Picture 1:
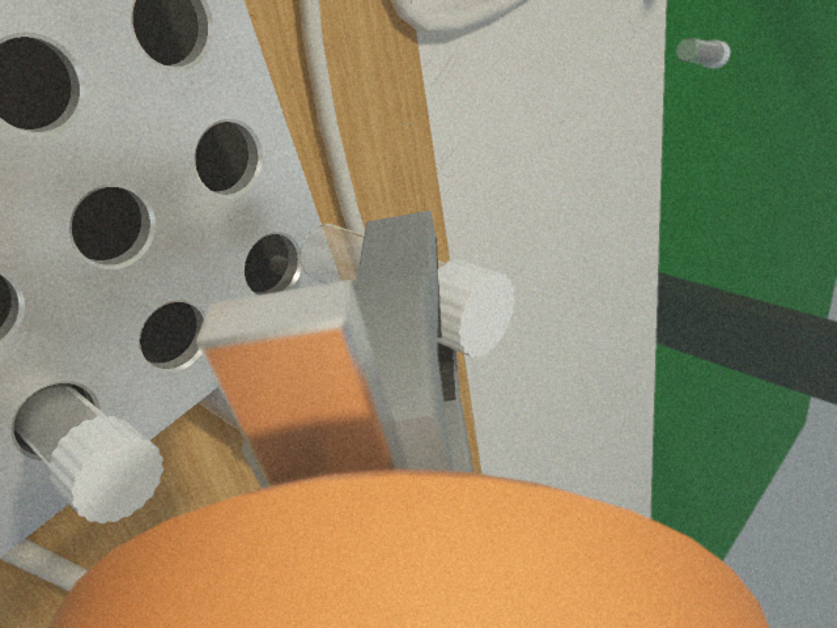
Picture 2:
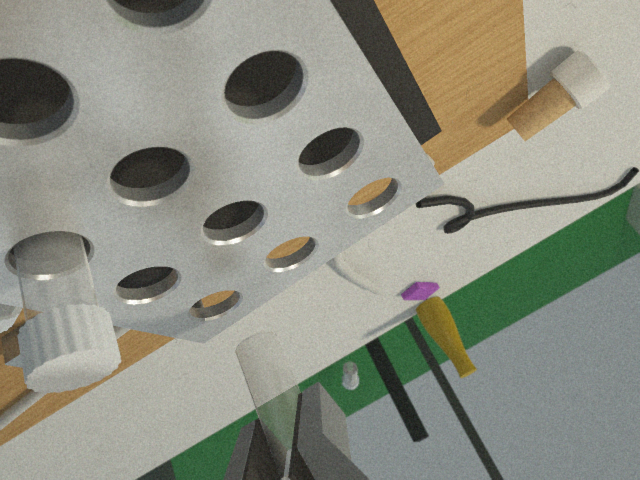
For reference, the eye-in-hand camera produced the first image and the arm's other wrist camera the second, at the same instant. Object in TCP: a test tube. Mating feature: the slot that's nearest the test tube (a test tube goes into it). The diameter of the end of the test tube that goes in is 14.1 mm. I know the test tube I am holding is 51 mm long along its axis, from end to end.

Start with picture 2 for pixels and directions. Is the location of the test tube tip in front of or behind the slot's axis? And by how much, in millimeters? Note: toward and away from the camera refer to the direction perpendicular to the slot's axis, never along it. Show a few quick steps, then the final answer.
Picture 2: tip at (255, 341), slot at (215, 306)
Picture 1: tip at (321, 251), slot at (273, 266)
Let g be the gap along the axis, d the offset away from picture 2's camera, and s the offset to the right in picture 2
s ≈ 7.7 mm
In picture 2 it looks 14.8 mm out along the axis: 0.9 g + 0.44 d - 0.01 s = 14.8
In picture 1 it looks -7.9 mm across the axis (down is positive): -0.41 d - 0.91 s = -7.9
Solving: g = 15.5 mm, d = 2.2 mm
Final answer: 2.2 mm behind
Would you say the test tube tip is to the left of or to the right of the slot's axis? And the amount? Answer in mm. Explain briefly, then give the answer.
Tip at (255, 341), slot at (215, 306)
Gap along the axis ≈ 15.6 mm
Pushed straight in, it lands at (239, 300)
Its miss has a component of 24.2 px to the right
Scale that way ≈ 3.15 px/mm
Offset = 24.2 / 3.15 = 7.7 mm
Final answer: 7.7 mm right
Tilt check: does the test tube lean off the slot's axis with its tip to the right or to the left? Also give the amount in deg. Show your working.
Tip at (255, 341)
20 mm back along its center line: (278, 401)
If it were straight, that would be at (279, 400)
The difference has a component of 0.6 px to the left
At about 3.43 px/mm, that's 0.6 / 3.43 = 0.2 mm
Its back end leans asin(0.2 / 20) = 1° that way, so its tip points to the right
Final answer: 1° right
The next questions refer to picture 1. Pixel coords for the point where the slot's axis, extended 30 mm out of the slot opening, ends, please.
(352, 299)
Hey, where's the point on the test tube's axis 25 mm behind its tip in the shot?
(394, 279)
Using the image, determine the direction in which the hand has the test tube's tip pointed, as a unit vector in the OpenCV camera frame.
[-0.73, -0.30, 0.61]
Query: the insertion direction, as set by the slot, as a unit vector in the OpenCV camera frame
[-0.73, -0.30, 0.62]
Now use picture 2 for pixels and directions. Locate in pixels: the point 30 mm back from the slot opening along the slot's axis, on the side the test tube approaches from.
(247, 392)
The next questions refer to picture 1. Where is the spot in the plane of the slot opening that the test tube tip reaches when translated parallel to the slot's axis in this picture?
(282, 236)
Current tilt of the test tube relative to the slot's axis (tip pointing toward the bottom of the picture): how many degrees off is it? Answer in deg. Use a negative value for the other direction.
0
